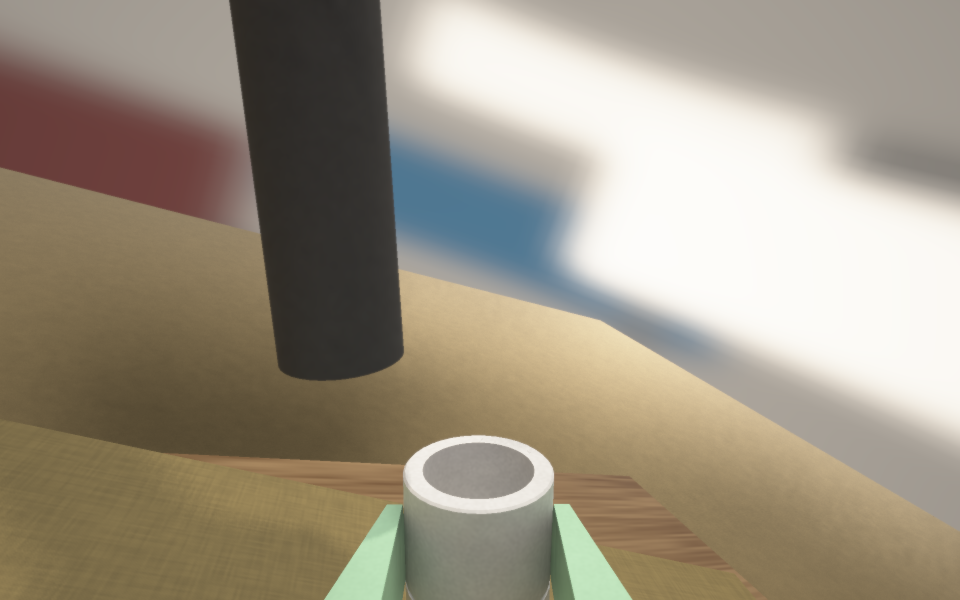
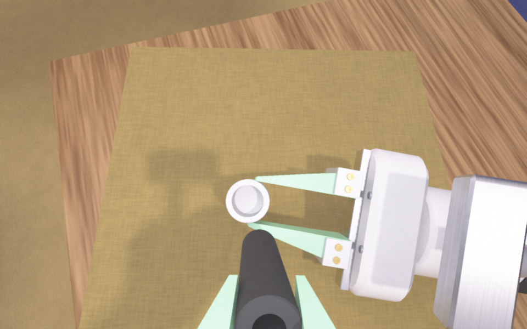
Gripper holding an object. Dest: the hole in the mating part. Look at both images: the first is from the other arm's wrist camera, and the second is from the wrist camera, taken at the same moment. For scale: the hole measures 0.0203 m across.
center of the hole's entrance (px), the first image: (478, 468)
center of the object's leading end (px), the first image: (342, 355)
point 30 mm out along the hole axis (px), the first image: (479, 307)
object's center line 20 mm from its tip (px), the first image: (329, 224)
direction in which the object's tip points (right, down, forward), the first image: [0.03, 0.96, 0.27]
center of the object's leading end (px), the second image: (259, 246)
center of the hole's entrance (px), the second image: (247, 201)
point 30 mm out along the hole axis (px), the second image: (244, 205)
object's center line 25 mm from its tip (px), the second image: (260, 260)
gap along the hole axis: 25.0 mm
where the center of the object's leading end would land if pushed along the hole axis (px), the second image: (260, 237)
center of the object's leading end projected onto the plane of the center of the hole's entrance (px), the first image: (349, 504)
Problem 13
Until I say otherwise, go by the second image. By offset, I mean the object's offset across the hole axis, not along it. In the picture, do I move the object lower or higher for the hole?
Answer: Move it higher in the picture.
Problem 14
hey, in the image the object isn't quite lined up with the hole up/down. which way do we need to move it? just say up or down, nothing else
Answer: up
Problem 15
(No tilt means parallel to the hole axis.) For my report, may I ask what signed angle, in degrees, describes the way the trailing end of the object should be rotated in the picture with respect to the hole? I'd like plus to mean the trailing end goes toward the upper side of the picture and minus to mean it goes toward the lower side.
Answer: +3°
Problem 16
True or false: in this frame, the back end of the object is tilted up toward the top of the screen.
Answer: False
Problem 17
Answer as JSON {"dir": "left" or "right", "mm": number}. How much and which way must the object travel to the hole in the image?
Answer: {"dir": "left", "mm": 7.9}
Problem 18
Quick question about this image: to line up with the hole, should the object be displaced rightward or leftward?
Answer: It should be displaced leftward.
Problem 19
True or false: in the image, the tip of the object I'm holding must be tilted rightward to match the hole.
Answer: True
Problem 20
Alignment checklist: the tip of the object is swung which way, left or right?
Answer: left
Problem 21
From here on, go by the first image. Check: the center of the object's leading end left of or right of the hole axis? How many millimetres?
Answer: 22.0 mm left
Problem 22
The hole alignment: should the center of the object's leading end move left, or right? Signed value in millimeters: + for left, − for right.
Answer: -22.0
